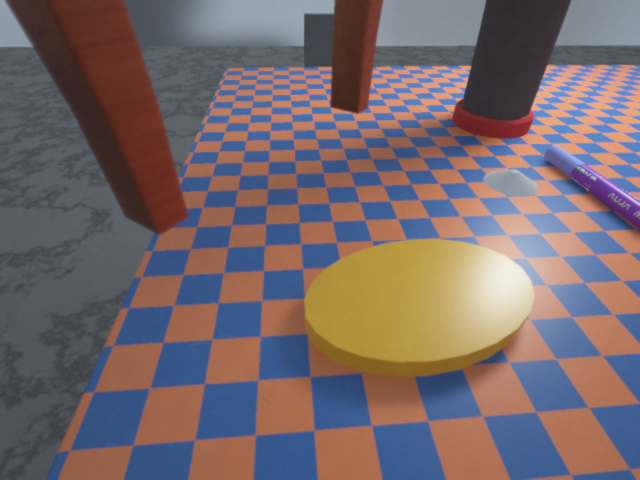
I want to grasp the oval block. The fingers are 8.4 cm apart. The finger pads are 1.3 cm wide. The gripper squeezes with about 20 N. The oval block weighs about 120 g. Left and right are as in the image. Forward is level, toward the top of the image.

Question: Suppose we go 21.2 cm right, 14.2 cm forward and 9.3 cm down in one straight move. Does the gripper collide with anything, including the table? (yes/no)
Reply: no
